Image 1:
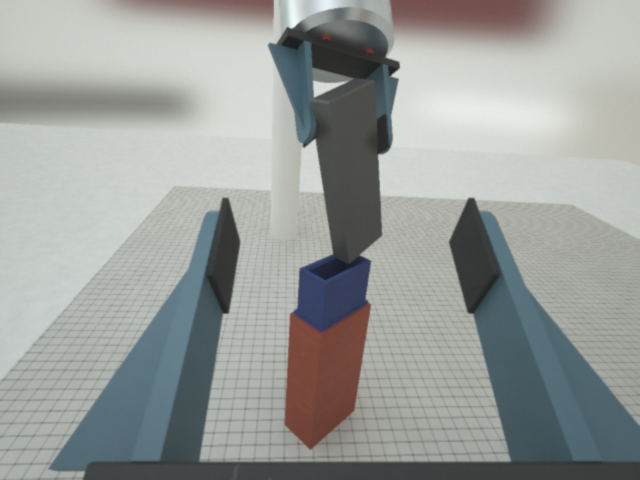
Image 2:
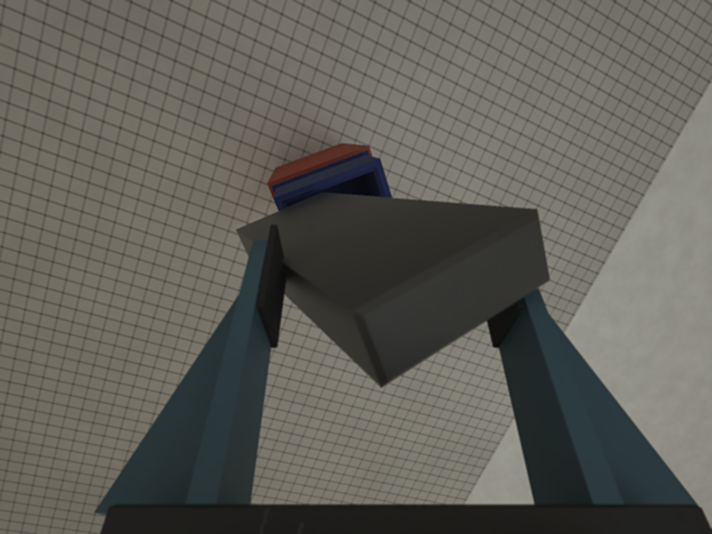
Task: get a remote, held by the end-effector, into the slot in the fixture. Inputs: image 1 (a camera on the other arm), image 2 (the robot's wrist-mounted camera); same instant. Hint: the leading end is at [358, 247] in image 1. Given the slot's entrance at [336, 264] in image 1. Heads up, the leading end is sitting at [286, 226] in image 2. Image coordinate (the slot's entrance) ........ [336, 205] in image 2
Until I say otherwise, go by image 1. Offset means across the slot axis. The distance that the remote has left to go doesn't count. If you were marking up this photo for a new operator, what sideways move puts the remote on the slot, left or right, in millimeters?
Left, 15.3 mm

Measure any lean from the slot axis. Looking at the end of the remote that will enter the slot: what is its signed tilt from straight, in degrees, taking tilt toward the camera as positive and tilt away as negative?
-13°

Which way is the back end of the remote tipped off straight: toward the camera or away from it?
The back end is tipped toward the camera.

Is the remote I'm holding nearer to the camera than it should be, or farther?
It's farther than it should be.

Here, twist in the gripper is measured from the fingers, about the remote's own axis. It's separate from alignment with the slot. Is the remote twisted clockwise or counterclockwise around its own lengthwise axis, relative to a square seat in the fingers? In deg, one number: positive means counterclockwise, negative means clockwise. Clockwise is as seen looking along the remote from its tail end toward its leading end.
21

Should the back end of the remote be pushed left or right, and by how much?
Right, 11°

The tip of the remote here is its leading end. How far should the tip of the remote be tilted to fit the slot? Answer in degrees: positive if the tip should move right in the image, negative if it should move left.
-11°
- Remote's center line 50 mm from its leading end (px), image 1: [353, 193]
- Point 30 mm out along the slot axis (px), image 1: [340, 228]
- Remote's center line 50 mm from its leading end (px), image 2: [325, 241]
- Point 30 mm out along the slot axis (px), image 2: [344, 216]
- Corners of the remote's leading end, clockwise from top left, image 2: [239, 230], [319, 195], [329, 222], [252, 258]
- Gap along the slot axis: 7.2 mm
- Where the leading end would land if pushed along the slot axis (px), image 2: [286, 223]
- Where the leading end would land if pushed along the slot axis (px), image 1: [357, 254]
